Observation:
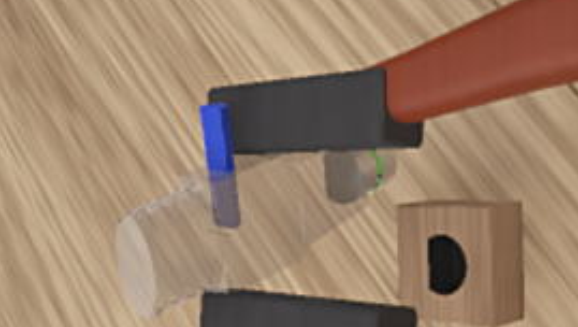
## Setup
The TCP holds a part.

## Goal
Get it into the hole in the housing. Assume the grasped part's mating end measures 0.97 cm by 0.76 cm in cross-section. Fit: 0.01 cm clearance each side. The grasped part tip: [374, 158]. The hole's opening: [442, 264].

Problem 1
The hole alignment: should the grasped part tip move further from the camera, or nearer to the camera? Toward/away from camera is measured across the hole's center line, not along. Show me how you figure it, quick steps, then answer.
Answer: Tip at [374, 158], hole at [442, 264]
Gap along the axis ≈ 1.2 mm
Pushed straight in, it lands at [379, 157]
Its miss has a component of 48.3 px further from the camera
Scale that way ≈ 4.71 px/mm
Offset = 48.3 / 4.71 = 10.3 mm
So: nearer

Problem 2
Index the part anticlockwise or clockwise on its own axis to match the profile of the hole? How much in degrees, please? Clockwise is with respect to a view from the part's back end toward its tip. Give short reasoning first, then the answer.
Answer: Across its tip, its midline runs from [372, 131] to [376, 184]
Matched to the hole, that would run from [369, 131] to [380, 184]
So it's rolled about 9° clockwise
So: 9° anticlockwise

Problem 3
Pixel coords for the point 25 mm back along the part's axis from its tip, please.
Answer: [275, 203]

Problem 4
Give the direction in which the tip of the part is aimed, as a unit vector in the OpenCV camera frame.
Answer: [0.78, -0.32, 0.54]

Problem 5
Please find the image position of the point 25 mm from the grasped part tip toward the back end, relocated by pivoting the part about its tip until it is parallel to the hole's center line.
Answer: [267, 166]
